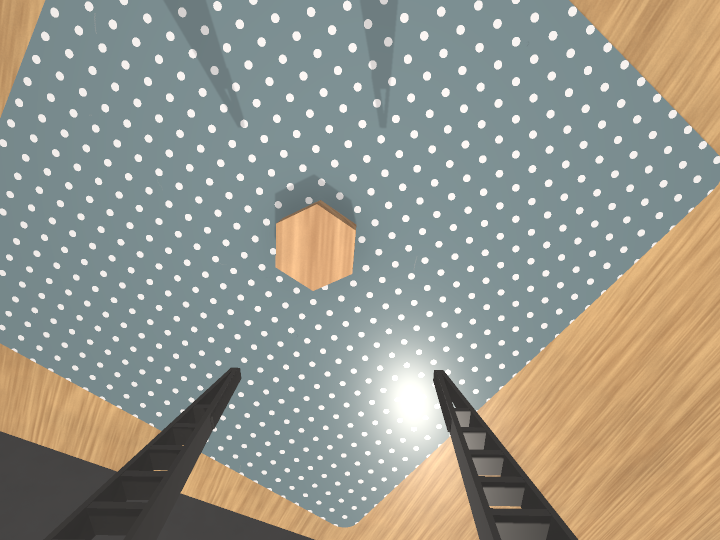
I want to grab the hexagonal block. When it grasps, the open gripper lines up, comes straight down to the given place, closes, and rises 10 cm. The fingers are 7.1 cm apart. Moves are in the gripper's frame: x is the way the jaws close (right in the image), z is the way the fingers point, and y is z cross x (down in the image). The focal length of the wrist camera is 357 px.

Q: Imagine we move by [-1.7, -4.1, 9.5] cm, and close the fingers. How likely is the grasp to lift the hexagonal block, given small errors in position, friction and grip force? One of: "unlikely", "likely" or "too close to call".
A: too close to call

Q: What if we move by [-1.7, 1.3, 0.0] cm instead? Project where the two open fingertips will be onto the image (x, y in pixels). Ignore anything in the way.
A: [200, 401] and [386, 403]

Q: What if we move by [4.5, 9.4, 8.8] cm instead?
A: [363, 412] and [466, 414]

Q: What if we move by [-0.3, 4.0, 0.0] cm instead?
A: [244, 457] and [418, 459]
